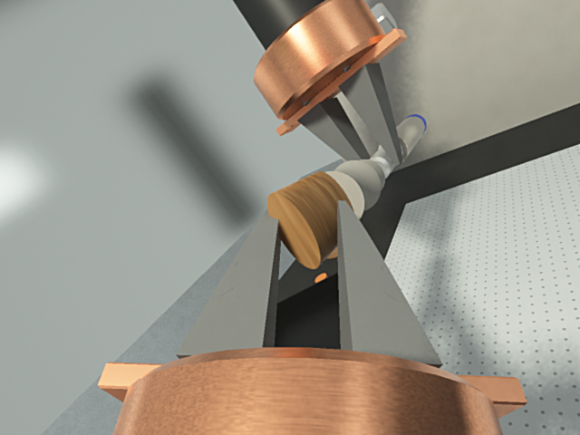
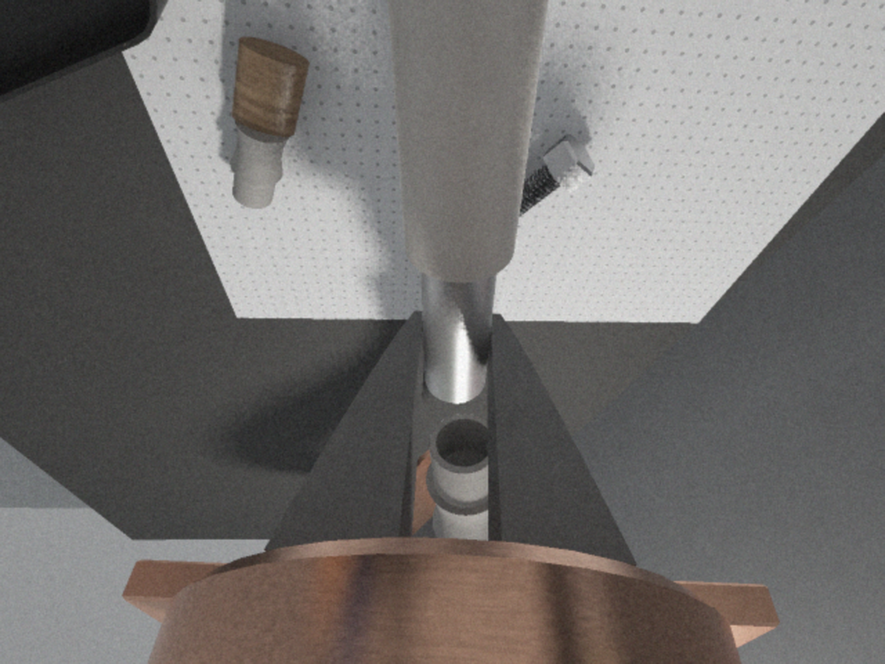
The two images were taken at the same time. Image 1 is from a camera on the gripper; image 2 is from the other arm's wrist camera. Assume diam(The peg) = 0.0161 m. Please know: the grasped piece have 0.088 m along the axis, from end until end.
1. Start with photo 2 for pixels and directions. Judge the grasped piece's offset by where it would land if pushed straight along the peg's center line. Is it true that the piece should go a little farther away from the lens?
Yes

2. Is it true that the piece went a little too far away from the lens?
No

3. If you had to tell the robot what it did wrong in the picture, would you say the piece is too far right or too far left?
I'd say it's too far right.

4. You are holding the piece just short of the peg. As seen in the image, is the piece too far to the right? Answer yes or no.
Yes

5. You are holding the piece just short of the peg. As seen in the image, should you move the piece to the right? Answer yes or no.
No

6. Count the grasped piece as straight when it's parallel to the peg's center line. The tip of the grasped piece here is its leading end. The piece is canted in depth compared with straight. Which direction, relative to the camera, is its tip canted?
Away from the camera

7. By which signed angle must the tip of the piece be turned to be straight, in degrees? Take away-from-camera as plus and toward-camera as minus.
-6°

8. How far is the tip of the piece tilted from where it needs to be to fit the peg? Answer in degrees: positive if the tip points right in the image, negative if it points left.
-4°
